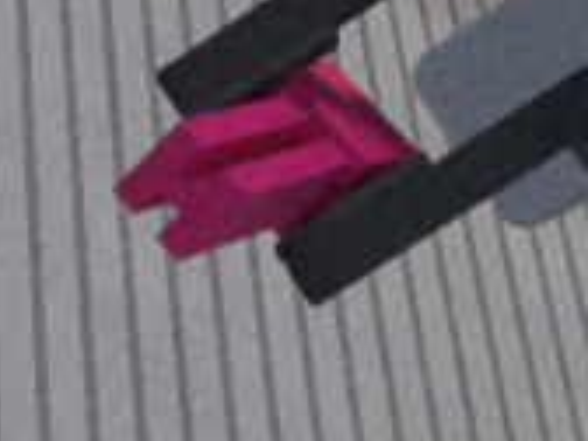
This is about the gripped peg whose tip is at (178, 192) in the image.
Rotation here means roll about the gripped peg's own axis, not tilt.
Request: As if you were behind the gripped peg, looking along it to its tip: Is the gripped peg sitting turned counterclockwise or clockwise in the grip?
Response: Clockwise
